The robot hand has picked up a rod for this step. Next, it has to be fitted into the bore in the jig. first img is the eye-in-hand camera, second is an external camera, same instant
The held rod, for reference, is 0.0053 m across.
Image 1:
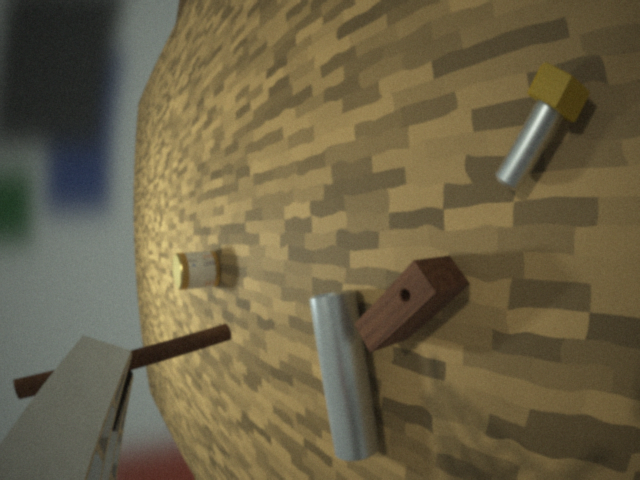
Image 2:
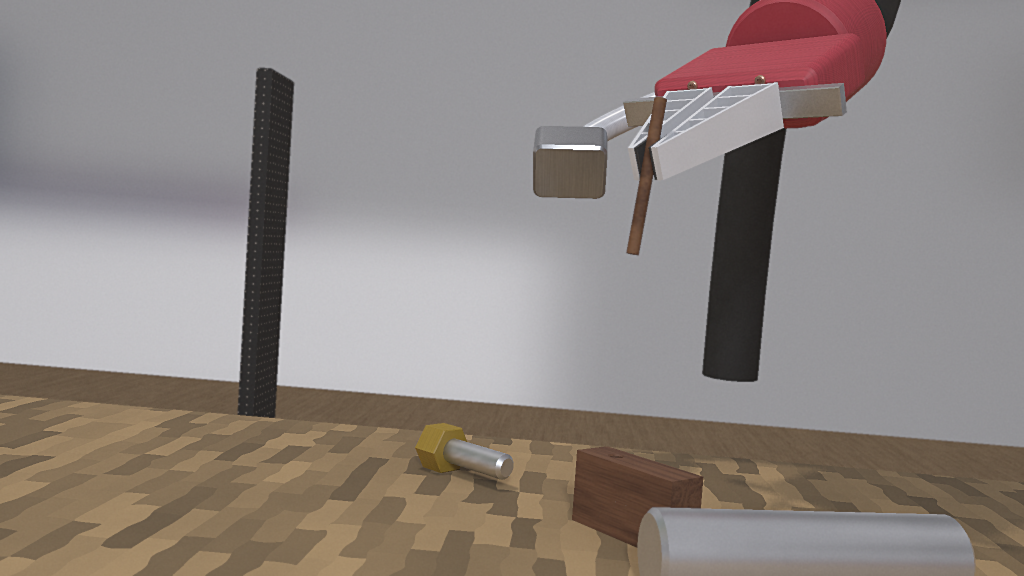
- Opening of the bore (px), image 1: (404, 295)
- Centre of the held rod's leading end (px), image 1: (227, 331)
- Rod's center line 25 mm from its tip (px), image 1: (151, 354)
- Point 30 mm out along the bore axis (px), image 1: (355, 306)
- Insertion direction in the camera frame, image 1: [0.81, -0.04, 0.59]
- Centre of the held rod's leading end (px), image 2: (632, 254)
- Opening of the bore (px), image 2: (616, 455)
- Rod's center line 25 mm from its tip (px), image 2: (643, 194)
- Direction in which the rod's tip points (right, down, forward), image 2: [-0.18, 0.98, -0.04]
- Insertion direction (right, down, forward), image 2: [-0.07, 1.00, 0.05]
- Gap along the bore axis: 83.4 mm
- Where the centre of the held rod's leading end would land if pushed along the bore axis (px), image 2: (617, 455)
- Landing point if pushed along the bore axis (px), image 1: (405, 296)
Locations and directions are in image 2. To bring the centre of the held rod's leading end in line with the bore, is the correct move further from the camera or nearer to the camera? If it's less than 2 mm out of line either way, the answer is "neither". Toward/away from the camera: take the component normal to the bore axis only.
neither
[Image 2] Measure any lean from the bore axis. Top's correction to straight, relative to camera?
6.2° toward the camera.
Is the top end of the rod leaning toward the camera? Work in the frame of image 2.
No
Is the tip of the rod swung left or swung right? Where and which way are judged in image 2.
It's swung left.
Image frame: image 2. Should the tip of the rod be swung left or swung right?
It should be swung right.
